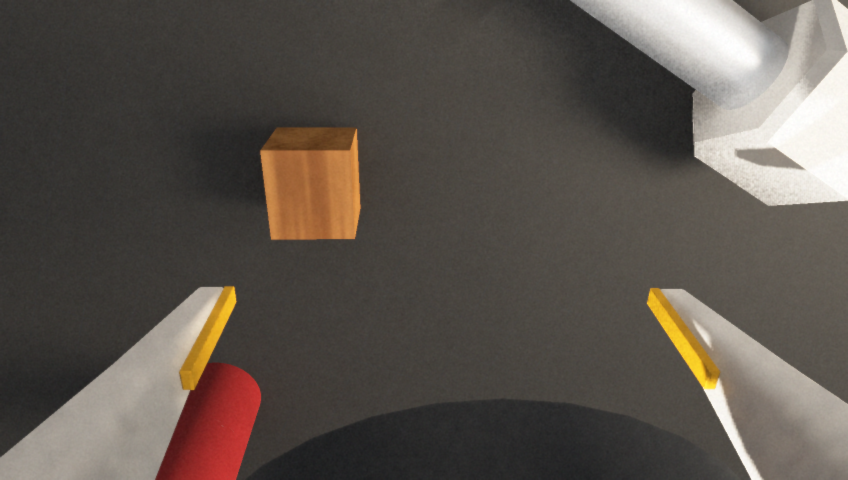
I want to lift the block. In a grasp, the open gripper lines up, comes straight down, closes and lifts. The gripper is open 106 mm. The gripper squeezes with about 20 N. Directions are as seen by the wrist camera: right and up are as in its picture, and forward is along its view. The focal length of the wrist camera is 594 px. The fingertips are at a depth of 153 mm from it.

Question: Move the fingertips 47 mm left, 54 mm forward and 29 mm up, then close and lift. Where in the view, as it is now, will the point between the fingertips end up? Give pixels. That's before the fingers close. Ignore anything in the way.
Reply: [304, 196]

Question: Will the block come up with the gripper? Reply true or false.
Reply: true

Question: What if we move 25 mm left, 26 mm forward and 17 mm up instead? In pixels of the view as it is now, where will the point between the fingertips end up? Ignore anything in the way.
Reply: [357, 229]

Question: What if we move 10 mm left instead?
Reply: [405, 294]

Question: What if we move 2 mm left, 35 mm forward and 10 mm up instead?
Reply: [433, 252]

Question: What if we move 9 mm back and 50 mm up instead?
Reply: [445, 89]
